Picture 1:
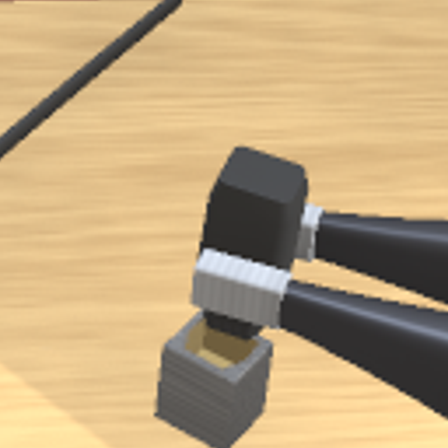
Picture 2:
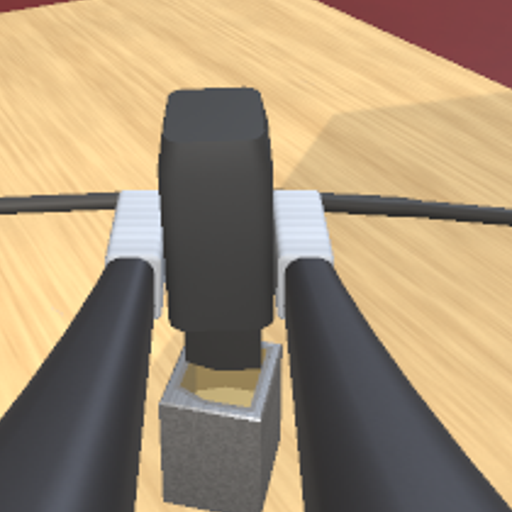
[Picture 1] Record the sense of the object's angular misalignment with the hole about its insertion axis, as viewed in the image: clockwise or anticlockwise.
anticlockwise

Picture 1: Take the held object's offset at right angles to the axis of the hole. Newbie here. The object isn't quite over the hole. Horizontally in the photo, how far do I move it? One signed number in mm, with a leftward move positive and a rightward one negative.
+3.2 mm

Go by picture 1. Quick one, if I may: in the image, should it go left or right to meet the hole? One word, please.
left

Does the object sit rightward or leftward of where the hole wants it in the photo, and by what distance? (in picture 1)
Rightward, 3.2 mm

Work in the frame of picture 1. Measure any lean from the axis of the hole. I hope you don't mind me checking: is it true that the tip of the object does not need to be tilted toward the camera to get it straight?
No

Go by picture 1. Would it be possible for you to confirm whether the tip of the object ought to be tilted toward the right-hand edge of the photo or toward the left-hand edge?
It ought to be tilted toward the right-hand edge.

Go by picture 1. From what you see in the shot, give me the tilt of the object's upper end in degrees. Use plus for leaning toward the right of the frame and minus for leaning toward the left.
2°
